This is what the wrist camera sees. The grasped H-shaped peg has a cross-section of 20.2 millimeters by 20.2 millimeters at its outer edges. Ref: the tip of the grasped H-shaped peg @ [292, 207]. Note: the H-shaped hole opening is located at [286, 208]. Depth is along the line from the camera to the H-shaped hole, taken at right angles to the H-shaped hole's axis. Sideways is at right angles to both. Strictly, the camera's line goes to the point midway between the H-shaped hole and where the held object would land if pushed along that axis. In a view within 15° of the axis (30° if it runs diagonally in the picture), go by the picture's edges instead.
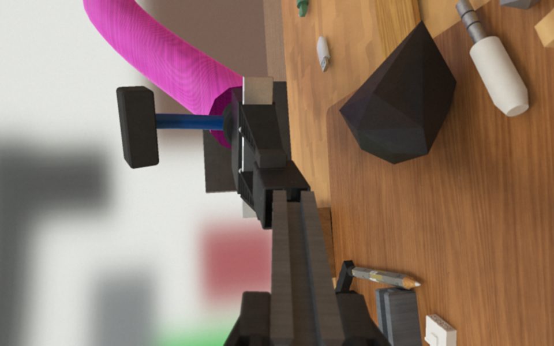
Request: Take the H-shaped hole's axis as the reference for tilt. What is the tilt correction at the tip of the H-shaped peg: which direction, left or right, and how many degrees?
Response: Left, 10°
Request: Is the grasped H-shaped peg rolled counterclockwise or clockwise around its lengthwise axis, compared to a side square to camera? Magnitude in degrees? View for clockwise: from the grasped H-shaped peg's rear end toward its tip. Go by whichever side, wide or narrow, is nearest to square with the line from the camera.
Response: Clockwise, 7°
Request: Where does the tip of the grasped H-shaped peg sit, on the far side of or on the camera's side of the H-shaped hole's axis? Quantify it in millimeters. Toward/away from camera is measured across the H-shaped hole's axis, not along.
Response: Camera's side, 5.4 mm
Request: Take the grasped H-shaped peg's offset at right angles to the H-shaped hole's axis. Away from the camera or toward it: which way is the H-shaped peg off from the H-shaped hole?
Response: toward
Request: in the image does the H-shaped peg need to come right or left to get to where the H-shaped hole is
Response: left
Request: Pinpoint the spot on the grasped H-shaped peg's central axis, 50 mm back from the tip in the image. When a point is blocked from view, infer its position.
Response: [297, 270]
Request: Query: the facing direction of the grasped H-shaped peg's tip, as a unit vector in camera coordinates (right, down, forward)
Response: [0.00, -0.39, 0.92]
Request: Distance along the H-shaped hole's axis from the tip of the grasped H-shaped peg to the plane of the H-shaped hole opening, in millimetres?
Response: 11.2 mm
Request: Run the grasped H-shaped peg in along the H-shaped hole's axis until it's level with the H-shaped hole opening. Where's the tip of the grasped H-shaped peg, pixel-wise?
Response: [287, 197]
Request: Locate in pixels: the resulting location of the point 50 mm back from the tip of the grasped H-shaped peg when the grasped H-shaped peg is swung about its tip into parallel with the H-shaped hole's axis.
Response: [321, 267]
